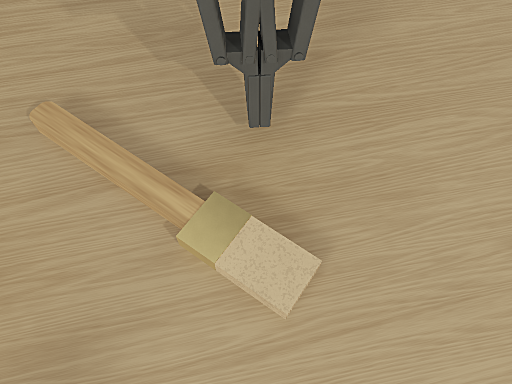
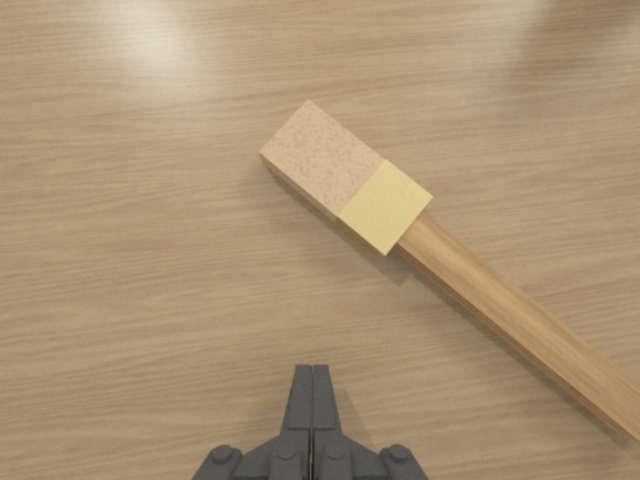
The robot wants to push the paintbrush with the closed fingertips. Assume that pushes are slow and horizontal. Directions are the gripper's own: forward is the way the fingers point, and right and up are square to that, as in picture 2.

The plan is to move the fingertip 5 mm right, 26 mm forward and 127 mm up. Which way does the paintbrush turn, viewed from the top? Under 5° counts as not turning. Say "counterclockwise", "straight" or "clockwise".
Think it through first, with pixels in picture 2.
The push goes from (311, 393) to (325, 96).
In picture 2, it goes mostly up.
The center of mass is at (429, 248).
The push's line passes left of the center of mass.
Pushing up, left of the center of mass, turns it clockwise.
Answer: clockwise
